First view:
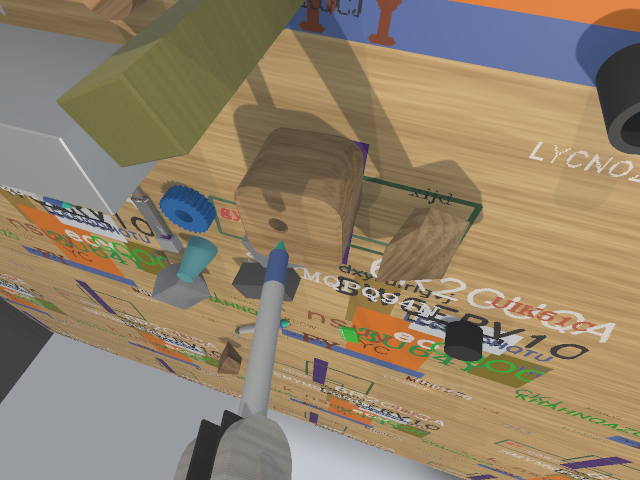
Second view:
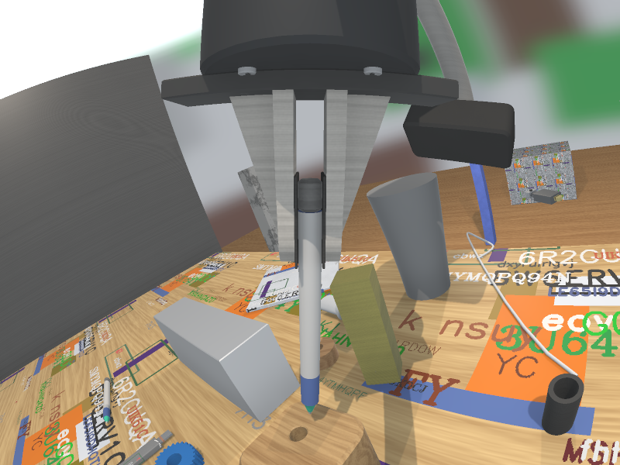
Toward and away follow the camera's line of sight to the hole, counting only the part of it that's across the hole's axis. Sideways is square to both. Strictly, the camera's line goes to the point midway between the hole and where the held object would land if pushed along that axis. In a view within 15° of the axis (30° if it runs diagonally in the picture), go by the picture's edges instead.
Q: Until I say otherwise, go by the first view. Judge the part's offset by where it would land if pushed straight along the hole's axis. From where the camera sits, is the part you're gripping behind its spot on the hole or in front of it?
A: In front
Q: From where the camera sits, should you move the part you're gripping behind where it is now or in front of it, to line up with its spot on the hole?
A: Behind
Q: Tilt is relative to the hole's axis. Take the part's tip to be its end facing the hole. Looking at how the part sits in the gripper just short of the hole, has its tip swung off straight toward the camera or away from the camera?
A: Its tip has swung 18° away from the camera.
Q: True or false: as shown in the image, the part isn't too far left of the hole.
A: True
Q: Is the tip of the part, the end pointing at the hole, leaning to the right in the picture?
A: No
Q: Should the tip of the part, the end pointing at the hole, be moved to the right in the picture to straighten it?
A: Yes
